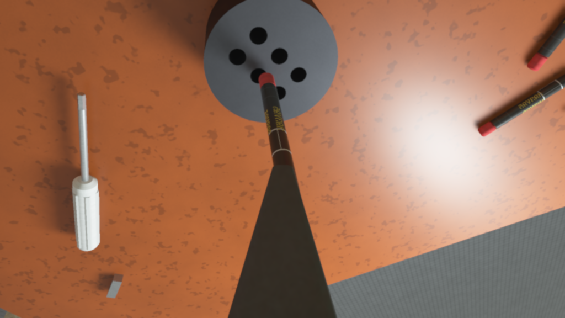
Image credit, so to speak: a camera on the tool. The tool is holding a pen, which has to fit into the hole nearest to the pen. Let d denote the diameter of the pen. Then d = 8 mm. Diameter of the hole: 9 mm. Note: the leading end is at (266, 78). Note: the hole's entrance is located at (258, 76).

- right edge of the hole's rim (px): (267, 74)
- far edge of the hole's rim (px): (260, 83)
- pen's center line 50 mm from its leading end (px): (278, 139)
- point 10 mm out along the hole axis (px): (260, 84)
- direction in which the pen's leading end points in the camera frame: [-0.14, -0.68, 0.72]
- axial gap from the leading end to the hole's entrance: 3.7 mm
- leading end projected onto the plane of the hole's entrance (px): (265, 75)
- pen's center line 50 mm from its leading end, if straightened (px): (278, 133)
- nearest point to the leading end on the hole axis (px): (259, 79)
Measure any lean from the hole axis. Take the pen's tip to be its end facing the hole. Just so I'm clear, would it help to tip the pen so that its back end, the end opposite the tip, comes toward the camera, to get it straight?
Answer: Yes
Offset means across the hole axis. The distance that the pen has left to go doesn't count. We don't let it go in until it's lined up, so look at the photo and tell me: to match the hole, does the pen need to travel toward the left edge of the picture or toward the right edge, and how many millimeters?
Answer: Toward the left edge, 3.6 mm
